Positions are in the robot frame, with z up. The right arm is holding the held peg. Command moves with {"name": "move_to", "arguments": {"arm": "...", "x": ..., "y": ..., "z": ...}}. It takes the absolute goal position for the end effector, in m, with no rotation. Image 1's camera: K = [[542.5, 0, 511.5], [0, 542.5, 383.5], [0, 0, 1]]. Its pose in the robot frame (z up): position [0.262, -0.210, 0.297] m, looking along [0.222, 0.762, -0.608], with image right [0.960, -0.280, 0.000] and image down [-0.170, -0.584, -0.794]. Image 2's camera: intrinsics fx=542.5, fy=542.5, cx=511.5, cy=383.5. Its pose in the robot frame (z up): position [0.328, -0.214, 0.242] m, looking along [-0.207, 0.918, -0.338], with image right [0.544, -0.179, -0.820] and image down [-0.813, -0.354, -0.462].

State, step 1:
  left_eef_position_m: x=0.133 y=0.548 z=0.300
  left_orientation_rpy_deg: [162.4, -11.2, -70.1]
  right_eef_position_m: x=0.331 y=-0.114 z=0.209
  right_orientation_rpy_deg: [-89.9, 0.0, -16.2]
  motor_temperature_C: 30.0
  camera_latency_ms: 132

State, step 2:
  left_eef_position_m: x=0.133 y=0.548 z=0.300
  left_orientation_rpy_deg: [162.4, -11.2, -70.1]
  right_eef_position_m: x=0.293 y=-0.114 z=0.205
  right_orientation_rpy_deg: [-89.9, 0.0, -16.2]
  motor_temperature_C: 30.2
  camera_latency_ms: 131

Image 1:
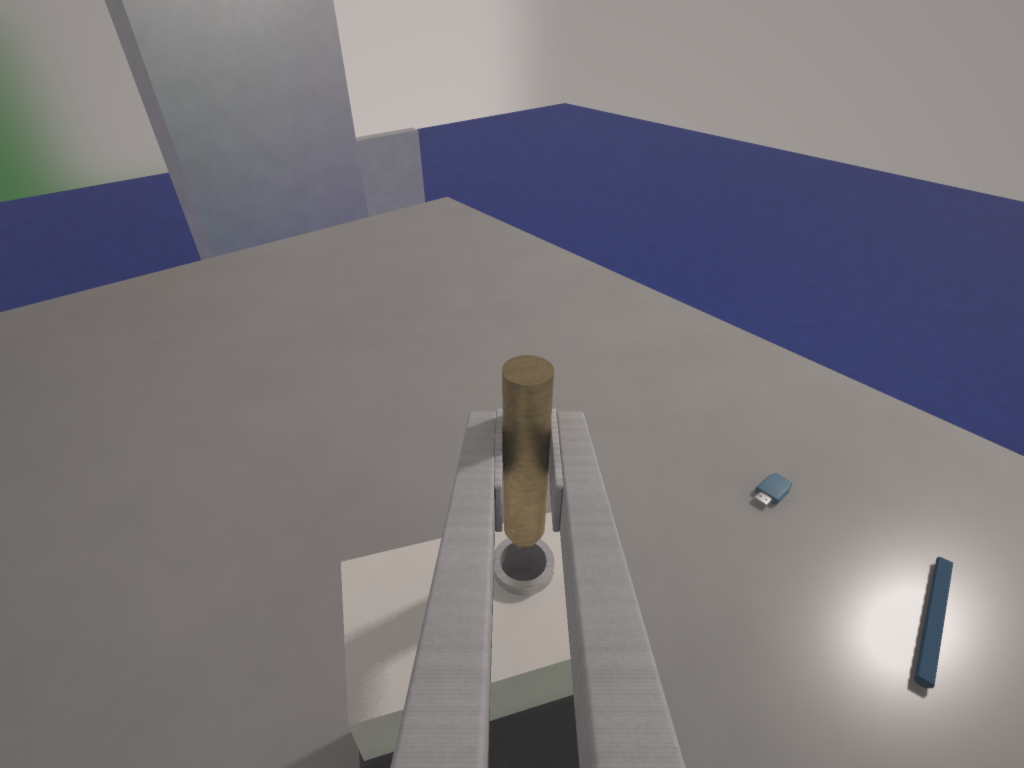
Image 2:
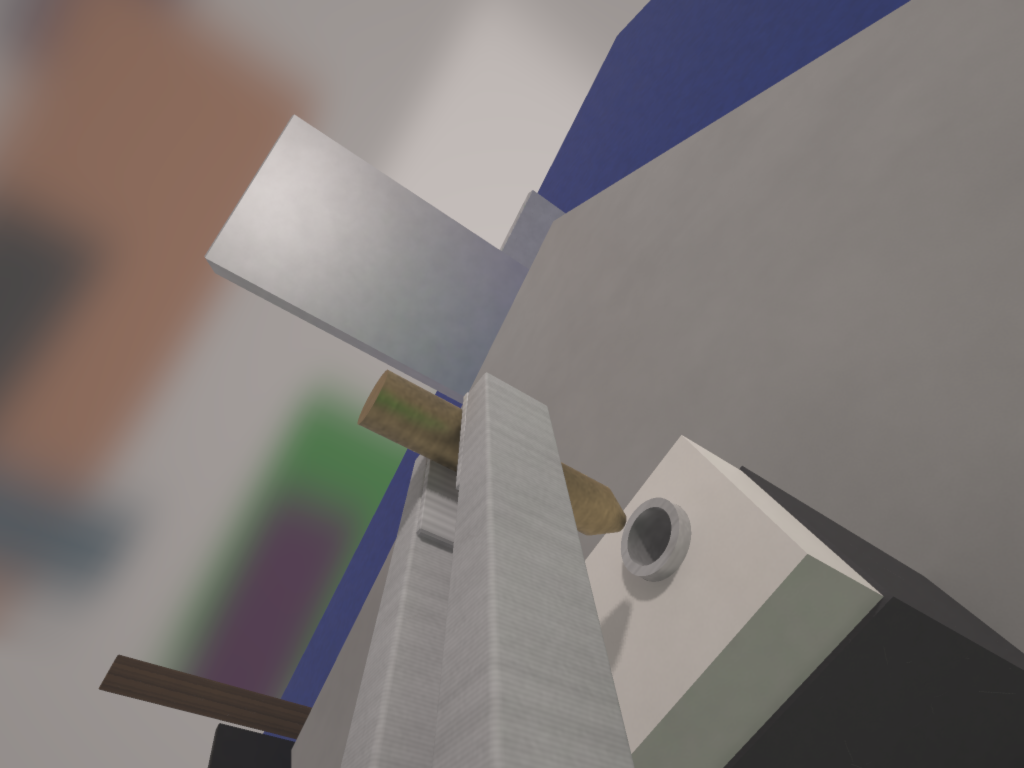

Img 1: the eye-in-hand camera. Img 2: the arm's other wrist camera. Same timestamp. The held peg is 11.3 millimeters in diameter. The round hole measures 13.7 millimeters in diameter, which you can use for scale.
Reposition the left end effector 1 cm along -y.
{"name": "move_to", "arguments": {"arm": "left", "x": 0.133, "y": 0.538, "z": 0.300}}

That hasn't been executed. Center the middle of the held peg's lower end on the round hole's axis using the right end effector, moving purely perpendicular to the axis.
{"name": "move_to", "arguments": {"arm": "right", "x": 0.293, "y": -0.114, "z": 0.205}}

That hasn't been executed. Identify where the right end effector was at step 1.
x=0.331 y=-0.114 z=0.209
